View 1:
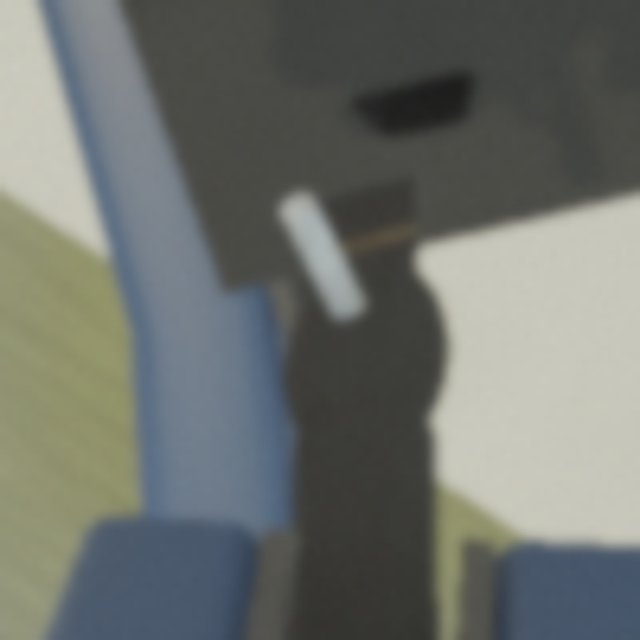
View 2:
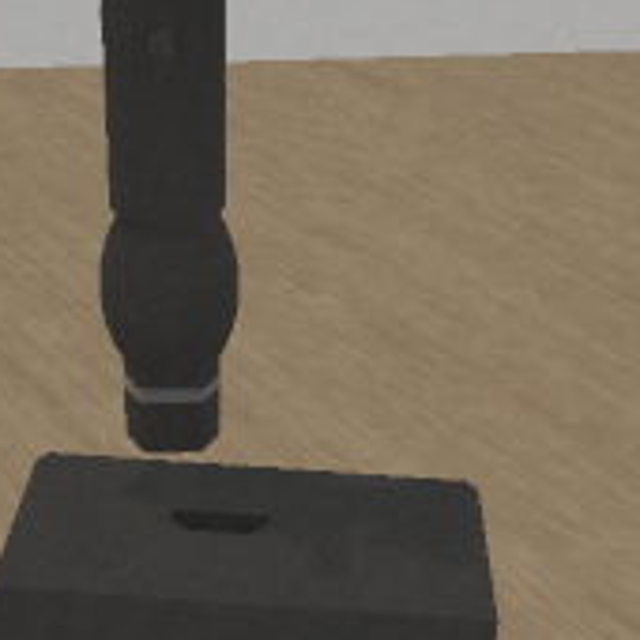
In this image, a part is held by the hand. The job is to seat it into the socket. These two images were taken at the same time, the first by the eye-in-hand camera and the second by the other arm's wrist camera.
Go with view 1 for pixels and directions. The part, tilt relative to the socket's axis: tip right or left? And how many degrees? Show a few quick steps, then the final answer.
Tip at (367, 204)
30 mm back along its center line: (363, 579)
If it were straight, that would be at (359, 500)
The difference has a component of 5.4 px right
At about 19.07 px/mm, that's 5.4 / 19.07 = 0.3 mm
Its back end leans asin(0.3 / 30) = 1° that way, so its tip points left
Answer: Left, 1 deg

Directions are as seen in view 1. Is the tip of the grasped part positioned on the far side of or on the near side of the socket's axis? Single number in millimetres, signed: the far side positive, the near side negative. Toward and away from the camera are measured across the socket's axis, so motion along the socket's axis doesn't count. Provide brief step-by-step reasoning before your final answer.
View 1: tip at (367, 204), socket at (419, 107)
View 2: tip at (173, 443), socket at (219, 522)
Let g be the gap along the axis, d the offset away from view 1's camera, and s the offset to the right in view 1
s ≈ -3.0 mm
In view 1 it looks 5.8 mm out along the axis: 0.49 g + 0.87 d + 0.01 s = 5.8
In view 2 it looks 5.7 mm out along the axis: 0.9 g - 0.41 d - 0.14 s = 5.7
Solving: g = 7.1 mm, d = 2.7 mm
Answer: 2.7

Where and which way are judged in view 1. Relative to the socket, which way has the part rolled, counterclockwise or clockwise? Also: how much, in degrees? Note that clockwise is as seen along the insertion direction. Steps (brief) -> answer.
Across its tip, its midline runs from (313, 219) to (422, 189)
Matched to the socket, that would run from (311, 216) to (424, 192)
So it's rolled about 4° counterclockwise
Answer: Counterclockwise, 4 deg

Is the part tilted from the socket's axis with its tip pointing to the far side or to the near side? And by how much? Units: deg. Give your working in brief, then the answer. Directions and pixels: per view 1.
Tip at (367, 204)
30 mm back along its center line: (363, 579)
If it were straight, that would be at (359, 500)
The difference has a component of 84.4 px to the far side
At about 15.44 px/mm, that's 84.4 / 15.44 = 5.5 mm
Its back end leans asin(5.5 / 30) = 11° that way, so its tip points to the near side
Answer: Near side, 11 deg
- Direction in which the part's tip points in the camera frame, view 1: [-0.03, -0.63, 0.78]
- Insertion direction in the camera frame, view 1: [-0.03, -0.47, 0.88]
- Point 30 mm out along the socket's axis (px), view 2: (239, 141)
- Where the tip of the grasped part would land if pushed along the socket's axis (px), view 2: (169, 529)
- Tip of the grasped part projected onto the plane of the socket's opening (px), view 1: (369, 145)
